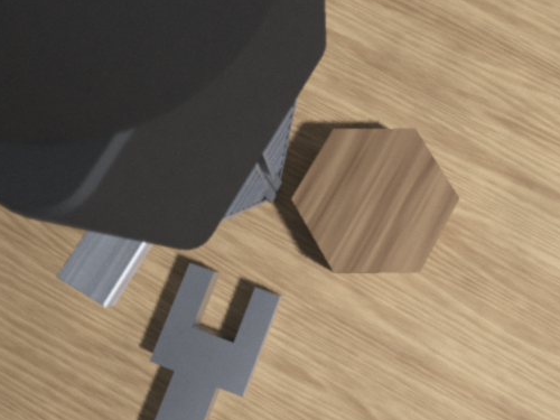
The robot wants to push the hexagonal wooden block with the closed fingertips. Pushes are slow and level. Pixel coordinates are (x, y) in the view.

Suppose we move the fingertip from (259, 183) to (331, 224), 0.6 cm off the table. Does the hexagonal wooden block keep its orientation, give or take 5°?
No
